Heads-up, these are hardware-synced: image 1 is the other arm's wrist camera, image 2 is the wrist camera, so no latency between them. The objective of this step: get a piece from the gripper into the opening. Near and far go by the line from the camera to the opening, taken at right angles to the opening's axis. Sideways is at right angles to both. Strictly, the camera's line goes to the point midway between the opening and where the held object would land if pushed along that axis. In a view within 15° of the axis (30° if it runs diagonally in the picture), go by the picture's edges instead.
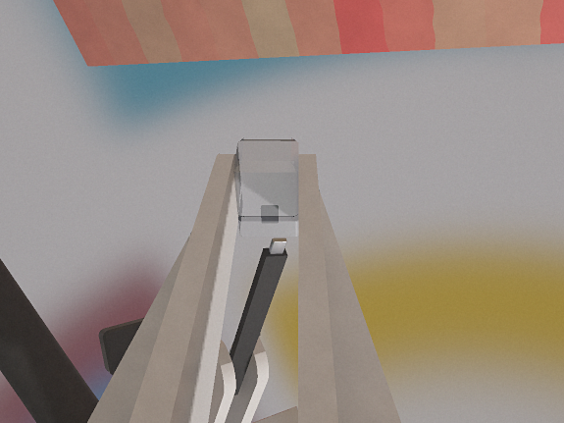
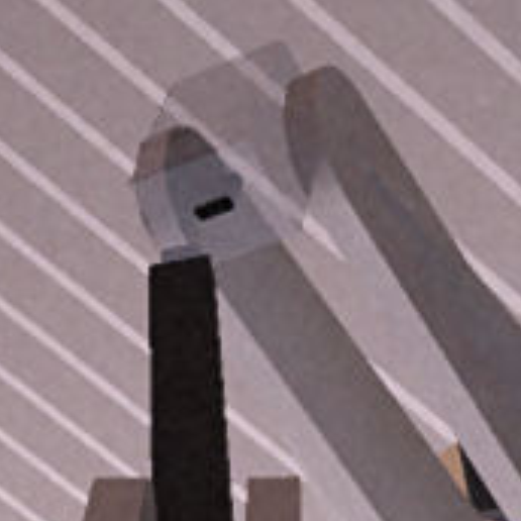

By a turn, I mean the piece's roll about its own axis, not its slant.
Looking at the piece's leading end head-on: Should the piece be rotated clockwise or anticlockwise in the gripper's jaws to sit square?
anticlockwise
